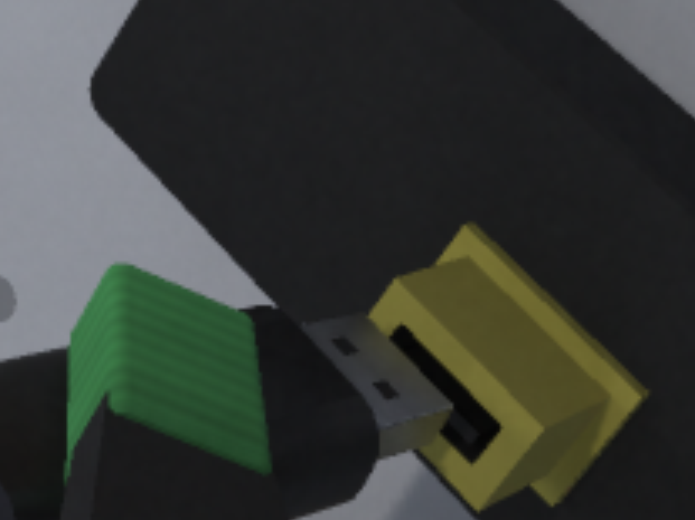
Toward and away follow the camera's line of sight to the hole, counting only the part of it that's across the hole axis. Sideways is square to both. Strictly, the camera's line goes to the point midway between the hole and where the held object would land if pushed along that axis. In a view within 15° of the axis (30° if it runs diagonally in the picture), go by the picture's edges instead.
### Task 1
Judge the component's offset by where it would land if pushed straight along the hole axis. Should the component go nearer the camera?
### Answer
Yes
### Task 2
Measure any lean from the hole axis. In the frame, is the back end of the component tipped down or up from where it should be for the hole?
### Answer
up
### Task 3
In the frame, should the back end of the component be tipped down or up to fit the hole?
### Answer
down
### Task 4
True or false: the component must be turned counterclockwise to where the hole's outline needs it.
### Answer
False
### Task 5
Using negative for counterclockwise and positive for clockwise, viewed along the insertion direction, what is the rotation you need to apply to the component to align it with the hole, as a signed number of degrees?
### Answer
+4°
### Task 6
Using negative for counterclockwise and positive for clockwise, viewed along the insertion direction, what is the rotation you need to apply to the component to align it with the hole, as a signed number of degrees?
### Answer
+4°
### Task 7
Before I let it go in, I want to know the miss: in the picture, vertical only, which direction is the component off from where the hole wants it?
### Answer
Up
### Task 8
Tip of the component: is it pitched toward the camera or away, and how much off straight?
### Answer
Toward, 7°
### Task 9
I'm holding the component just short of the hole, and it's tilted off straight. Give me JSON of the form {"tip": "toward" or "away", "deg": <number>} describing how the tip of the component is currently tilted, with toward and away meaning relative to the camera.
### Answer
{"tip": "toward", "deg": 7}
